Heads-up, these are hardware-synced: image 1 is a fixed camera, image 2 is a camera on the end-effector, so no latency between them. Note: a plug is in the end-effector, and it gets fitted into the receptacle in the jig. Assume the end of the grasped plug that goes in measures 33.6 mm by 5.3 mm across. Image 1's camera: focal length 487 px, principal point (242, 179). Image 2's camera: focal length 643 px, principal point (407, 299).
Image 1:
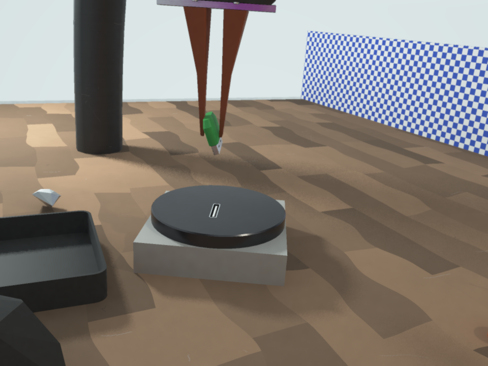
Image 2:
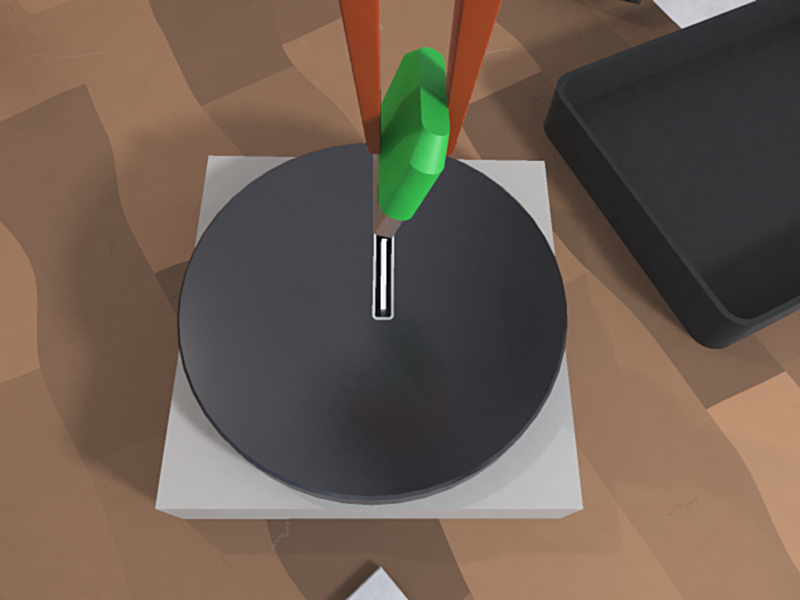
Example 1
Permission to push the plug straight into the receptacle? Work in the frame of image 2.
No. Tilt the plug's top 20° left and 5° toward the camera, pivoting on its leading end. Move the plug 5.1 mm away from the camera. Then slide it straight in.
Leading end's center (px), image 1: (218, 148)
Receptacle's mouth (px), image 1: (214, 210)
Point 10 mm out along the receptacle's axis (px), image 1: (215, 200)
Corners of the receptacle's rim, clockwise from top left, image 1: (214, 203), (219, 204), (215, 217), (209, 216)
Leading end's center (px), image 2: (382, 182)
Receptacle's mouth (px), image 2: (383, 272)
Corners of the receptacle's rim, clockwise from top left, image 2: (376, 229), (391, 229), (391, 317), (374, 317)
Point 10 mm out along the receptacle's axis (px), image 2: (383, 258)
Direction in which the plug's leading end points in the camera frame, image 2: [-0.37, 0.47, 0.80]
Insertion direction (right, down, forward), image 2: [-0.03, 0.41, 0.91]
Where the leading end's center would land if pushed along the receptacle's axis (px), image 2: (383, 285)
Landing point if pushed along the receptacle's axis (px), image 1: (215, 208)

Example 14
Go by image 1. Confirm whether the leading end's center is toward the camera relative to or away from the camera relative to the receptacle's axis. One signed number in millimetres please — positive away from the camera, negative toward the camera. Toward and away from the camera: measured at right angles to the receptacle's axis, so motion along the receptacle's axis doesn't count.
+5.0
